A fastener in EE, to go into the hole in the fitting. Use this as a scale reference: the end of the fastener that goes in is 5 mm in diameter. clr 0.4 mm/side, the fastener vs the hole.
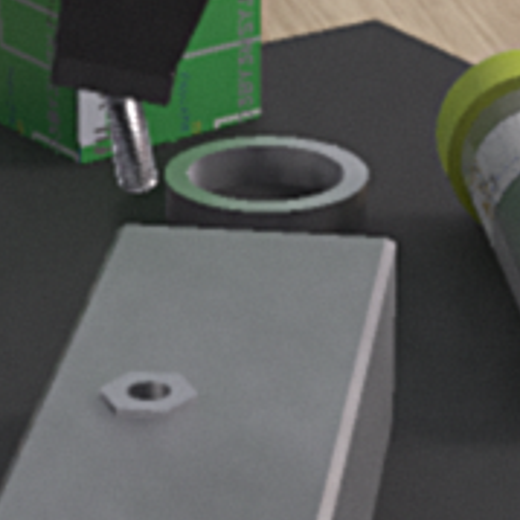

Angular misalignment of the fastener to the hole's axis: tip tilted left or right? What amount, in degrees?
right, 7.8°

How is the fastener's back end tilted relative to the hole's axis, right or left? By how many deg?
left, 7.8°

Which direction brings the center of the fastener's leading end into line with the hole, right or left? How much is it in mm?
right, 1.1 mm

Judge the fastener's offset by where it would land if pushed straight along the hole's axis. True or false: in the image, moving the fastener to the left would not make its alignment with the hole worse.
False

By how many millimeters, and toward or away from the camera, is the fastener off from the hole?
23.4 mm away from the camera.

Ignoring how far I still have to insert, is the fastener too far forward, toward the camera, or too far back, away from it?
It's too far back.

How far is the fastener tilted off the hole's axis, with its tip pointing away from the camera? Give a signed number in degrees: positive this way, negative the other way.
+12.5

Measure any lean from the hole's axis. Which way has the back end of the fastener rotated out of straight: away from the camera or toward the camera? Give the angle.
Toward the camera, 12.5°
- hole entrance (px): [148, 391]
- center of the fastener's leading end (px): [138, 182]
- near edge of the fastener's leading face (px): [138, 192]
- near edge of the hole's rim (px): [148, 400]
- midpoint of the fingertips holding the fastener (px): [110, 74]
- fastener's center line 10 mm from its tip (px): [126, 119]
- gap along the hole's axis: 19.6 mm
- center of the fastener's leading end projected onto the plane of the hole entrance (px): [139, 316]
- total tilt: 14.7°
